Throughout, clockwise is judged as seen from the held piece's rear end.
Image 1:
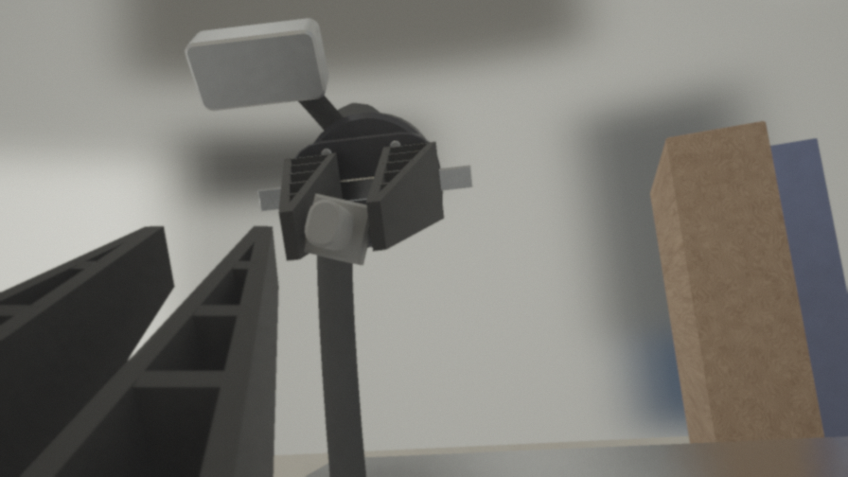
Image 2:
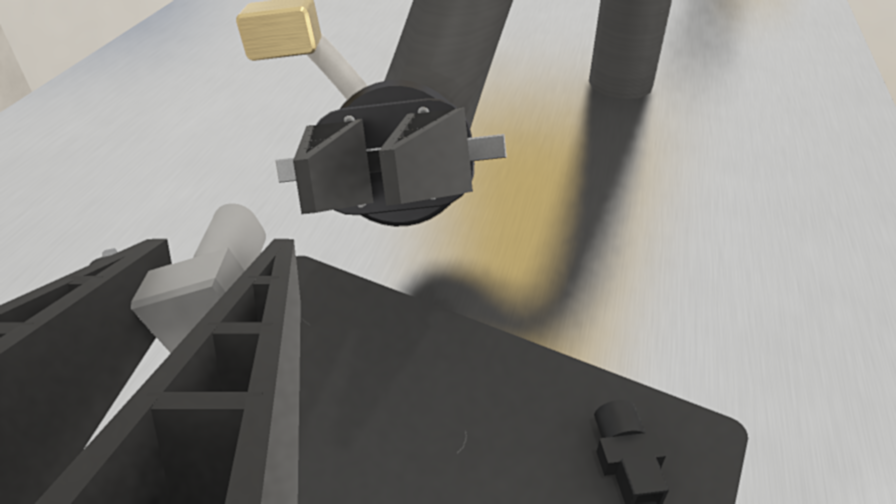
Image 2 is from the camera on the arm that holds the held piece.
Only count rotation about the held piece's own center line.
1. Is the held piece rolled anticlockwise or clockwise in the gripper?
anticlockwise
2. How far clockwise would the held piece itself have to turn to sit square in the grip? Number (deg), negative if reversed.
+19
